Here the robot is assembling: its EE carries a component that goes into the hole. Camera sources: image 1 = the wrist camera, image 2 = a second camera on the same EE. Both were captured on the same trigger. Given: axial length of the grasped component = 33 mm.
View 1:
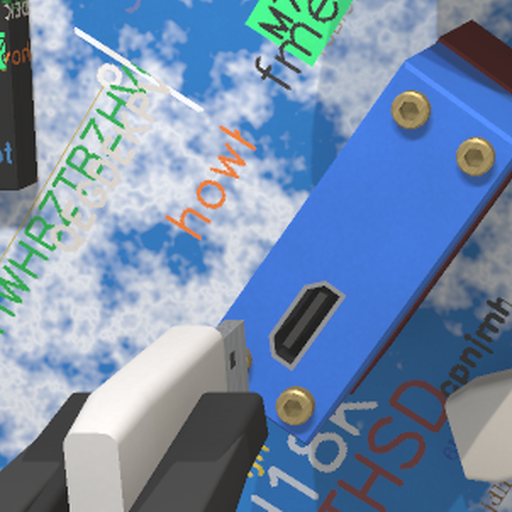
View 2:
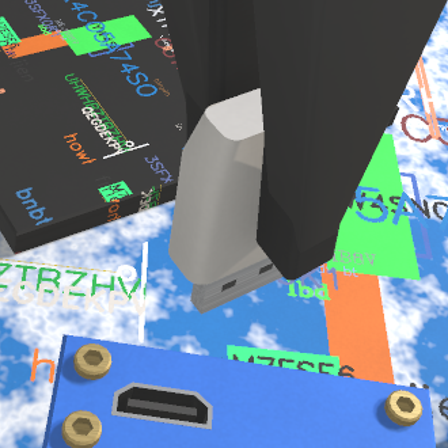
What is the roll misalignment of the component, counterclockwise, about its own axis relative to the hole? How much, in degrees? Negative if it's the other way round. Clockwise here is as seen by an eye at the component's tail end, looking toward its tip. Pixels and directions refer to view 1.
36
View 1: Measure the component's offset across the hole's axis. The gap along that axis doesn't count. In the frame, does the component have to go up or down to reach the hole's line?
It has to go down in the frame.
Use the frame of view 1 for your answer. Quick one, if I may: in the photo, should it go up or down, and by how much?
Down, 5 mm
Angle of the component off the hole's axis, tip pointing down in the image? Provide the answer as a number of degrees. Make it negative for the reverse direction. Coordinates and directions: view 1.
-3
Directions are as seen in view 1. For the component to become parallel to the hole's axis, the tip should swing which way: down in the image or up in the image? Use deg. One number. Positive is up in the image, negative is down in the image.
-3
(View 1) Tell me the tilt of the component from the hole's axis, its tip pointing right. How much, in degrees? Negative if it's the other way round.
2
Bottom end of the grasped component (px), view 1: (232, 366)
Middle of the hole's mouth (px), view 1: (302, 321)
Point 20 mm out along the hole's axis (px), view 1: (252, 372)
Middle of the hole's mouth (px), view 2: (163, 404)
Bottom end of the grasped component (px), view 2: (233, 284)
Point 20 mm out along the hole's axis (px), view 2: (183, 331)
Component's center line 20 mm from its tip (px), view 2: (256, 185)
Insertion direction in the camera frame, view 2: [-0.17, 0.67, 0.72]
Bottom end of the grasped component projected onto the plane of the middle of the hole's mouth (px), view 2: (196, 400)
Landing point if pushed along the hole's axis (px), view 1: (312, 291)
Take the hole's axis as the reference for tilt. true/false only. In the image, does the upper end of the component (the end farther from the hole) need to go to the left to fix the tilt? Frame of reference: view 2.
false
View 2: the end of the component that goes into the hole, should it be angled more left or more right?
left
